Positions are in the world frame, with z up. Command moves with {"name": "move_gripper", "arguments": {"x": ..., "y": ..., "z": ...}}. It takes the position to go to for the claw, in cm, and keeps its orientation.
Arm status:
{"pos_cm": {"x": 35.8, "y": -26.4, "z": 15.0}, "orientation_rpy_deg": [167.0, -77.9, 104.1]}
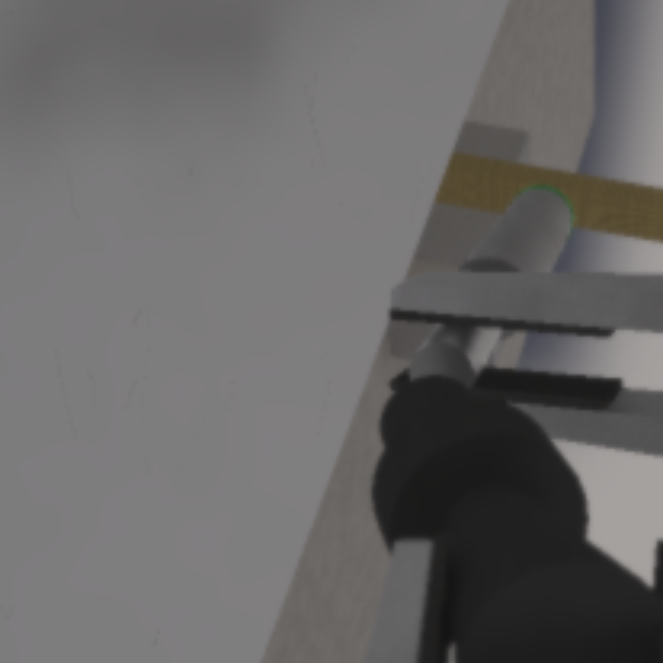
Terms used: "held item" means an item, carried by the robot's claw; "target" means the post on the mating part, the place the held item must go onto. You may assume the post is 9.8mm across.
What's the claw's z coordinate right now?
15.0
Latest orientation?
[167.0, -77.9, 104.1]
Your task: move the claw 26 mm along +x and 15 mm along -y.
{"name": "move_gripper", "arguments": {"x": 38.4, "y": -27.9, "z": 15.0}}
